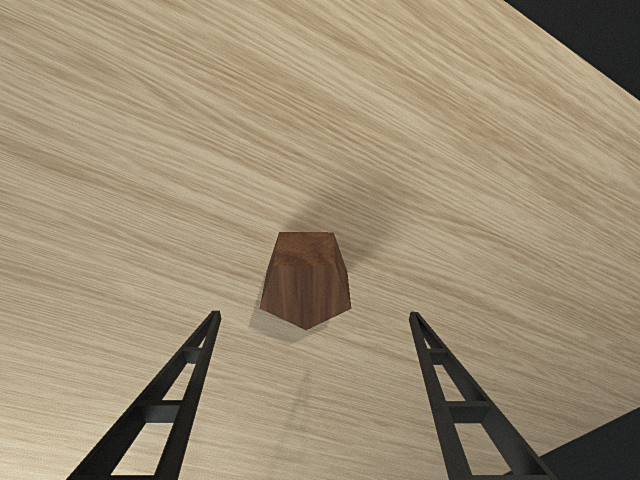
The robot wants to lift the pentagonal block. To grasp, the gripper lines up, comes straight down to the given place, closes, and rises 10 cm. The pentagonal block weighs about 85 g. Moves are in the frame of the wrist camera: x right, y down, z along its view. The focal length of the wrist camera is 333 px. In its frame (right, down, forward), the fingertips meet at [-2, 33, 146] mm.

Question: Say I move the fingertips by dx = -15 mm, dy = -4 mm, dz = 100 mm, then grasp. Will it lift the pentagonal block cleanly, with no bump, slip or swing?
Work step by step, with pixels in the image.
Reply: Open fingertips: [241, 278] and [353, 279]
Their height above the table: 37 mm
Way in: clear.
The fingers overlap it by 6 mm from their tips.
Width at the pads: 55 mm
Once gripped, the pads press on it about 20° from head-on.
Weight: about 85 g
Center of mass: [306, 278], 13 mm horizontally from the middle of where it's gripped
The pads can hold that.
Answer: Yes

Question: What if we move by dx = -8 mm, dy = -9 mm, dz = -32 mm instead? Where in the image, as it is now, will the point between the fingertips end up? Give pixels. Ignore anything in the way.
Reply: [290, 310]

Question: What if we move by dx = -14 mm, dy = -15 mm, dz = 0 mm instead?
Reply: [283, 280]

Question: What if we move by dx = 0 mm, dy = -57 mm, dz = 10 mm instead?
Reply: [315, 188]

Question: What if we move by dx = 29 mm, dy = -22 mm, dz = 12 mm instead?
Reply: [376, 263]
